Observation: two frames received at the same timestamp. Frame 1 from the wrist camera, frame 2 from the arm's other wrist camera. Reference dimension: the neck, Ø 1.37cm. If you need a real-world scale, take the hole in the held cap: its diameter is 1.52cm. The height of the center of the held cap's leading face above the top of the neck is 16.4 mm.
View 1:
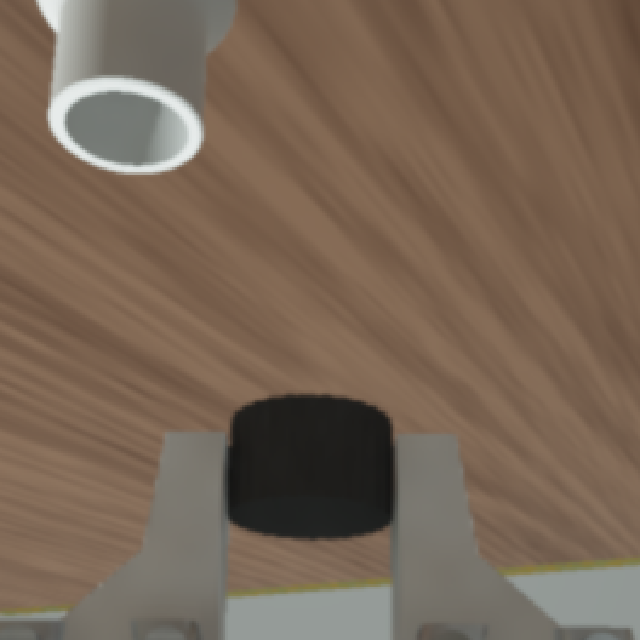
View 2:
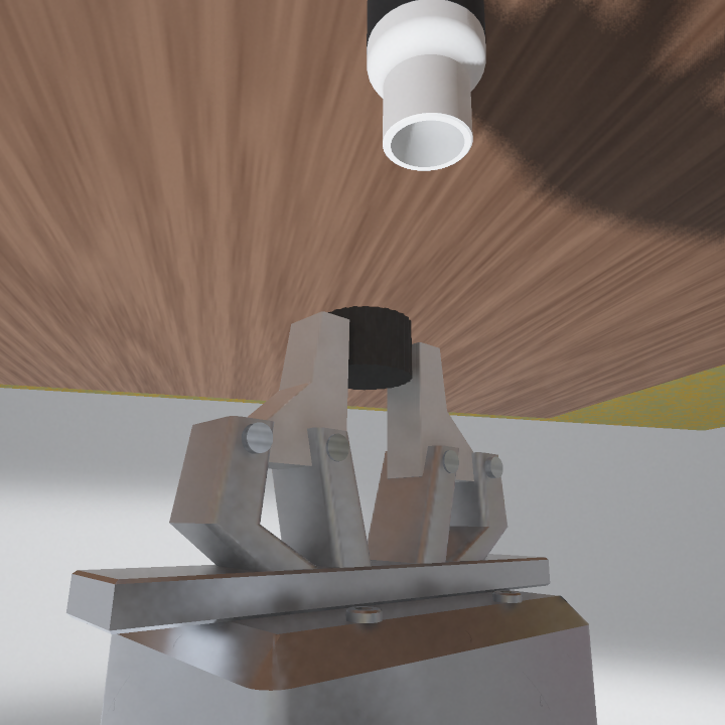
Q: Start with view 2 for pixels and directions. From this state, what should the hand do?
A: Move the held cap 11 mm to the right and 35 mm nearer to the camera. Then slide it straight on.
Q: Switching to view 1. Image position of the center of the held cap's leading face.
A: [311, 424]
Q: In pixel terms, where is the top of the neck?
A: [127, 130]
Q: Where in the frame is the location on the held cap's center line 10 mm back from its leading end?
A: [309, 506]
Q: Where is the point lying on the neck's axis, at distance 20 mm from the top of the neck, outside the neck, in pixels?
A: [112, 334]
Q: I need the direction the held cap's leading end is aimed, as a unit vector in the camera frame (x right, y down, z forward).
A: [0.03, -0.96, 0.29]
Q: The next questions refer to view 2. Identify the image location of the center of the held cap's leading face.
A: [365, 323]
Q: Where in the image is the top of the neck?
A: [427, 145]
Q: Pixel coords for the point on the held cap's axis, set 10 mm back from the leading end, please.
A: [364, 370]
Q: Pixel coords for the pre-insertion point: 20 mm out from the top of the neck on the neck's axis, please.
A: [429, 265]
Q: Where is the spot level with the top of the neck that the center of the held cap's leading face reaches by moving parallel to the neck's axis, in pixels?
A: [366, 251]
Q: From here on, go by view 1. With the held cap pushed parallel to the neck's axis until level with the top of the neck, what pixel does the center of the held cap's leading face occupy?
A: [313, 297]
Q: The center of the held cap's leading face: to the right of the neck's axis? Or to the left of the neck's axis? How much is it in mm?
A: right, 20 mm
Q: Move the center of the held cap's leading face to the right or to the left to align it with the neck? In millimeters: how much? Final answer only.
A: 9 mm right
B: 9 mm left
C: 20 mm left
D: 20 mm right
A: C
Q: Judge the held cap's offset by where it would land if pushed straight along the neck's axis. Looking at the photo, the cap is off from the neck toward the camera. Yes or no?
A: No
